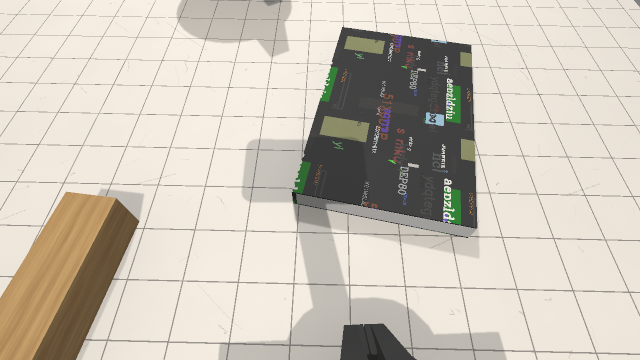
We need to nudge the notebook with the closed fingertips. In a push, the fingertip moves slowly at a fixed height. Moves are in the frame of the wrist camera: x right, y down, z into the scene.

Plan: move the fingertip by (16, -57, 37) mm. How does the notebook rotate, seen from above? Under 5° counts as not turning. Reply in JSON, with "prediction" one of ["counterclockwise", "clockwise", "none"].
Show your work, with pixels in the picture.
The push goes from (363, 334) to (386, 182).
In the picture, it goes mostly up.
The center of mass is at (393, 113).
The push's line passes through the center of mass.
Pushing up, through the center of mass, slides it with almost no turn.
Answer: {"prediction": "none"}

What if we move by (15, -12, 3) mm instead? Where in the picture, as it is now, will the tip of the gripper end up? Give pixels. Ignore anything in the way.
(400, 300)

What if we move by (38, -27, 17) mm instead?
(445, 252)

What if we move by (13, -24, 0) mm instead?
(397, 270)
